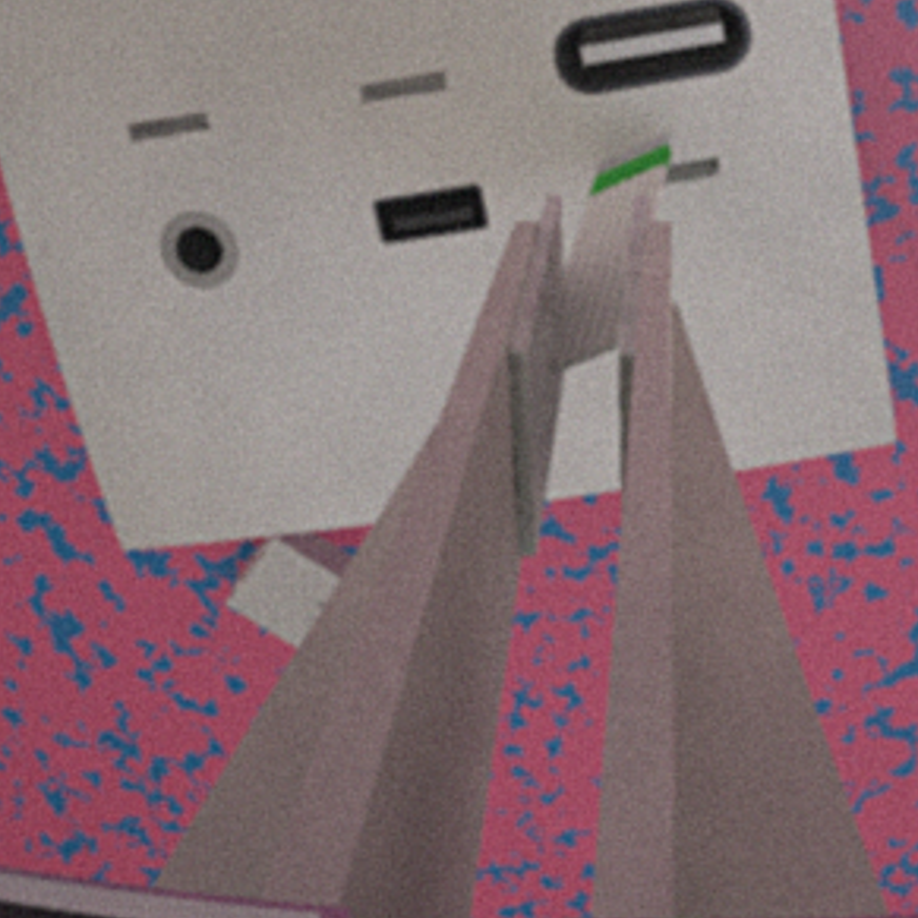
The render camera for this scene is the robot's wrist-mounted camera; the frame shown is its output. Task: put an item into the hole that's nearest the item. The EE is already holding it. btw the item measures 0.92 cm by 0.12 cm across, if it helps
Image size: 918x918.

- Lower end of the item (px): [637, 151]
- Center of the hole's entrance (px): [675, 174]
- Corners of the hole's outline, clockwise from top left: [630, 172], [717, 157], [720, 175], [633, 190]
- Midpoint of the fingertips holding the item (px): [599, 282]
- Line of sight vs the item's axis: 21 degrees
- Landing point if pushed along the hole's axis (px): [637, 149]
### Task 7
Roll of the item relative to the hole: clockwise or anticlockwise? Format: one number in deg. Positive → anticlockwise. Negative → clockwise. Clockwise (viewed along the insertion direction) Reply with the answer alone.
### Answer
17
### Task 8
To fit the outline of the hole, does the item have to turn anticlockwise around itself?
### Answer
No
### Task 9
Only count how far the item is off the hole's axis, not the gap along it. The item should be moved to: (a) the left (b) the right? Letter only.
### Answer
b
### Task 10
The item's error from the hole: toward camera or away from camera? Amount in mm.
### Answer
Toward camera, 3 mm.
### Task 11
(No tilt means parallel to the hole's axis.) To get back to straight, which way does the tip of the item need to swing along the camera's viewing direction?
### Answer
Away from the camera
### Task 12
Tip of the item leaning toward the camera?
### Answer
Yes
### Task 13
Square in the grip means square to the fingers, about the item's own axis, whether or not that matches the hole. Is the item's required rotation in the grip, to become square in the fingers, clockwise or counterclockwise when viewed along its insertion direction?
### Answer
Clockwise
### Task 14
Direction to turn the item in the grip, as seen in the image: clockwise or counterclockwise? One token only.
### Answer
clockwise
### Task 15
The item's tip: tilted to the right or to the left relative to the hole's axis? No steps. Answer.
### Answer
Right
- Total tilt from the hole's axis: 7 degrees
